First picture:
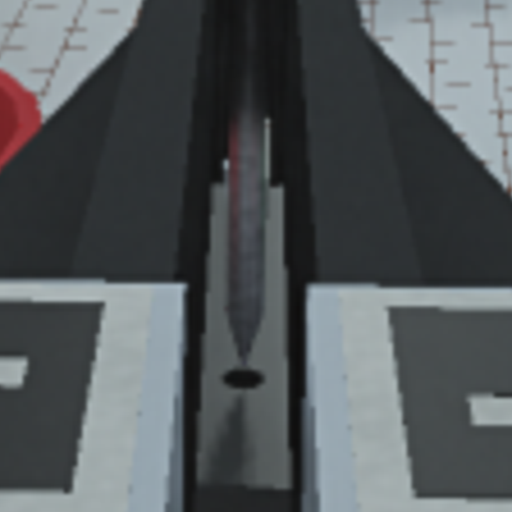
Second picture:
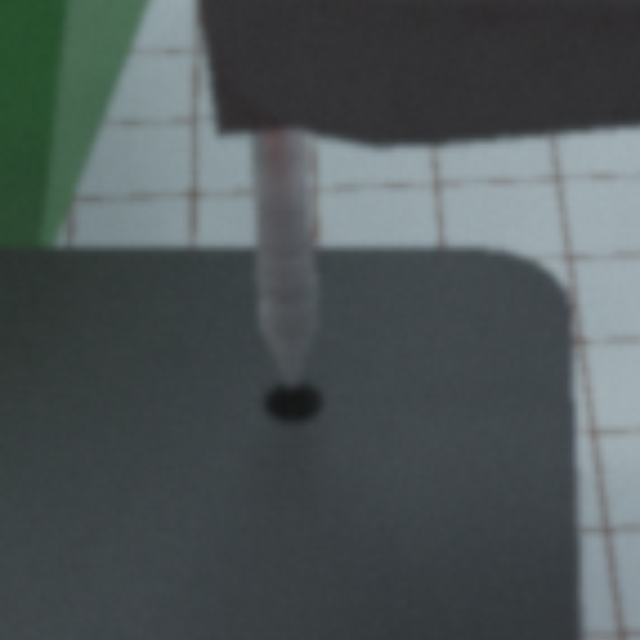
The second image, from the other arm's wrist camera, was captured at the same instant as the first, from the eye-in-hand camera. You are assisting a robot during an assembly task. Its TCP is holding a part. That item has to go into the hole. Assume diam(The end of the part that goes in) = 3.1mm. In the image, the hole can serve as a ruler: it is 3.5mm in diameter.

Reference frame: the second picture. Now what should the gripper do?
It's lined up and straight, so guide it straight in.

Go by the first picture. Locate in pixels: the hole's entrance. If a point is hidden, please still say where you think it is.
(243, 378)

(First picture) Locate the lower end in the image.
(243, 363)

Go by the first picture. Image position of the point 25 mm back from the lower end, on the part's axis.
(249, 67)

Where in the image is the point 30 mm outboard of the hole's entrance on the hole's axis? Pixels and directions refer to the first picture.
(248, 21)

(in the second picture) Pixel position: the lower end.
(292, 384)

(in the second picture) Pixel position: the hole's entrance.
(293, 402)

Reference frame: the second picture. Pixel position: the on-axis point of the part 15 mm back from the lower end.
(280, 174)

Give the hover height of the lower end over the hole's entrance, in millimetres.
1.4 mm

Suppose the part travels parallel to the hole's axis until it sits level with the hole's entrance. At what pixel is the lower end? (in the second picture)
(293, 402)

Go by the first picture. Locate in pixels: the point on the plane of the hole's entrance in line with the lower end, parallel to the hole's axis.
(243, 378)
